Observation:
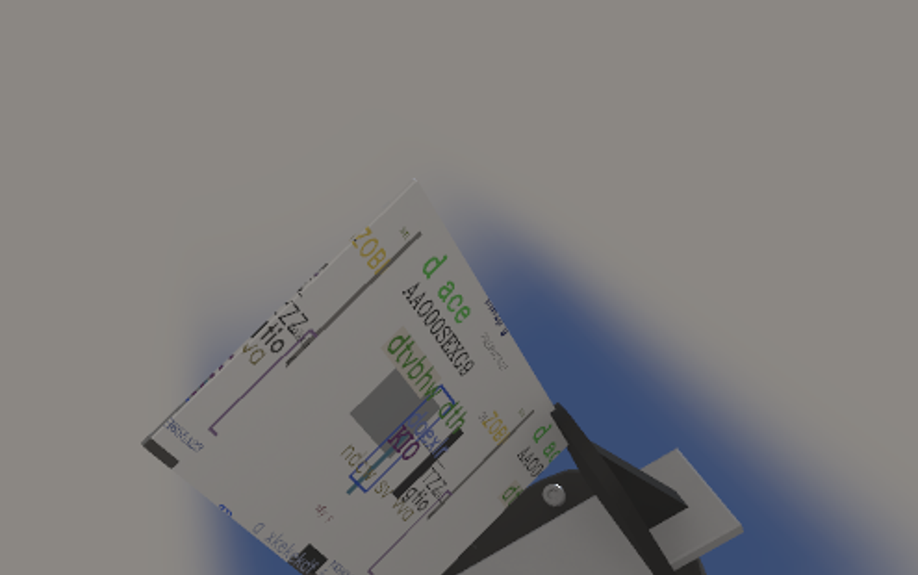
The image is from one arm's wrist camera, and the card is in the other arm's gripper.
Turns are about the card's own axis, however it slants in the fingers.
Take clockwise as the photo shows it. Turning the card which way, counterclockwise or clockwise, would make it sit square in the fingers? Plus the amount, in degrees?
clockwise, 15 degrees

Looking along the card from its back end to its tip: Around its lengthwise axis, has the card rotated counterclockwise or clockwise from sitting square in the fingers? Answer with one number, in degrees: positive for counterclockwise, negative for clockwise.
-15
